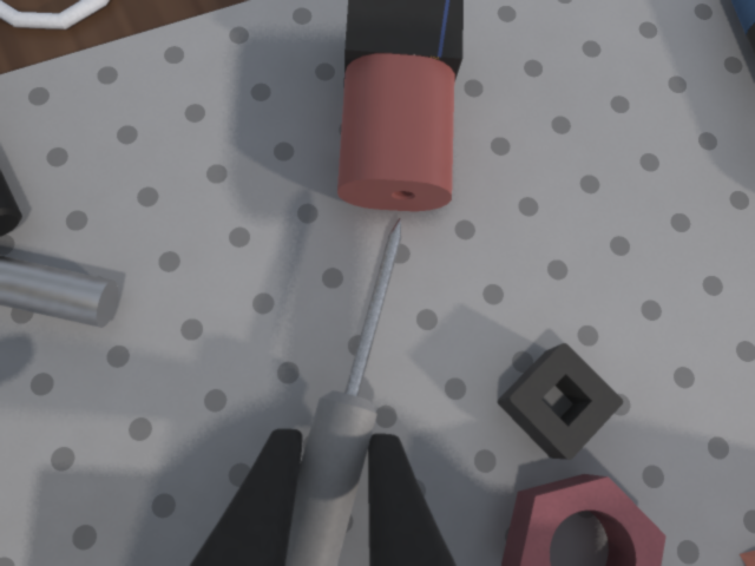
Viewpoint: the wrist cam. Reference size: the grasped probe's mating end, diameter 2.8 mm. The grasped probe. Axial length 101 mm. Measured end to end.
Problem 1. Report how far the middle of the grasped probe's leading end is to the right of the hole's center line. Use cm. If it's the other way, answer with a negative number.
-0.05
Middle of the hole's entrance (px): [403, 195]
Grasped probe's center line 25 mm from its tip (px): [368, 332]
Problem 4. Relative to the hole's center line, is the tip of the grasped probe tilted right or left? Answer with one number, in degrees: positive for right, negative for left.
12
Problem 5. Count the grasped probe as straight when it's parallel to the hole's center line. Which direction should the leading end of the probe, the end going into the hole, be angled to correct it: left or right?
left
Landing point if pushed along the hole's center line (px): [401, 192]
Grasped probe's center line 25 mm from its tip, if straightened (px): [395, 336]
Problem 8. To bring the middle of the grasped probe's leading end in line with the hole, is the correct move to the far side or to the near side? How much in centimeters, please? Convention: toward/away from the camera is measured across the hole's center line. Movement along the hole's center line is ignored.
0.17 cm to the far side
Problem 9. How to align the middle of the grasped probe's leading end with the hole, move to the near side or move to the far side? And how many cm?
0.17 cm to the far side
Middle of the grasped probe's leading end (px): [400, 218]
